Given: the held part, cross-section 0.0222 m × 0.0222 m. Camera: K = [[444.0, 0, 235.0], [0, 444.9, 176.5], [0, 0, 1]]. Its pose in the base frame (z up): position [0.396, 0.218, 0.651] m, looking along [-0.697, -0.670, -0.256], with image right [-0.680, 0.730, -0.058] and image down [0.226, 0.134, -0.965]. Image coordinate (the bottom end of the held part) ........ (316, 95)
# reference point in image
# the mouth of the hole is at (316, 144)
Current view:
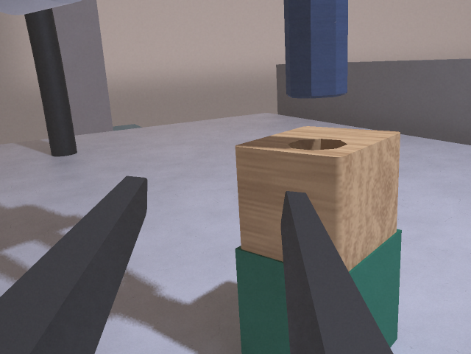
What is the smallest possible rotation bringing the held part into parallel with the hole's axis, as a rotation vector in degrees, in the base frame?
[0, 0, 0]
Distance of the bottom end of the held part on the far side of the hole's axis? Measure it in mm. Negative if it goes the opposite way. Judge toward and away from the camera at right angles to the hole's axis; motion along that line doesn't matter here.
-0.2
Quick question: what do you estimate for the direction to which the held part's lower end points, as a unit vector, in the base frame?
[0.00, 0.00, -1.00]
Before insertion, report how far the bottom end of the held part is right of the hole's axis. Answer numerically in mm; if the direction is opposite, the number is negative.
-0.1
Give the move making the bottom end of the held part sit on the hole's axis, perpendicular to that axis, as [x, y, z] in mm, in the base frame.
[-0.2, 0.0, 0.0]
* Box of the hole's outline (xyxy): [288, 138, 346, 150]
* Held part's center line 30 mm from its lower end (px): (315, 15)
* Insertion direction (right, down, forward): [0.06, 0.96, 0.26]
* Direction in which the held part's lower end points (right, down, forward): [0.06, 0.96, 0.26]
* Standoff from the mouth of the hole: 19.5 mm
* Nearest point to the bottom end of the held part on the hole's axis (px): (316, 95)
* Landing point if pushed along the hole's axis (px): (316, 144)
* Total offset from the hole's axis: 0.2 mm
